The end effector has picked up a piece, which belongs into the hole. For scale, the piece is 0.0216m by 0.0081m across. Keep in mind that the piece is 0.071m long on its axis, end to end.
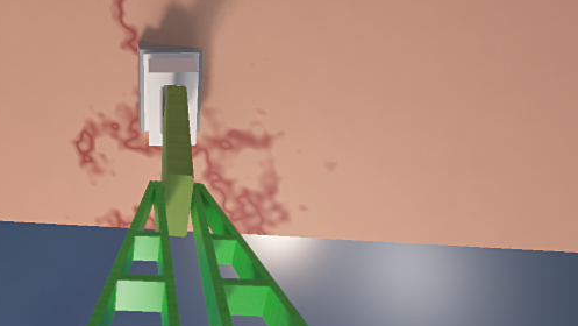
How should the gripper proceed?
Swing the piece's tail end 2° to the right, pivoting on its leading end. Twist it 5° anticlockwise, as seen from its tail end. Move the piece 1 mm to the left and 4 mm further from the camera. Then slide it straight in.
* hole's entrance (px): (172, 110)
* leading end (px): (174, 109)
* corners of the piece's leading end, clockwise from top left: (166, 84), (186, 86), (181, 133), (162, 132)
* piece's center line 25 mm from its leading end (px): (174, 136)
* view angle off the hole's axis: 24°
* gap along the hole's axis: 10 mm
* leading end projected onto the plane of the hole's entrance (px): (173, 100)
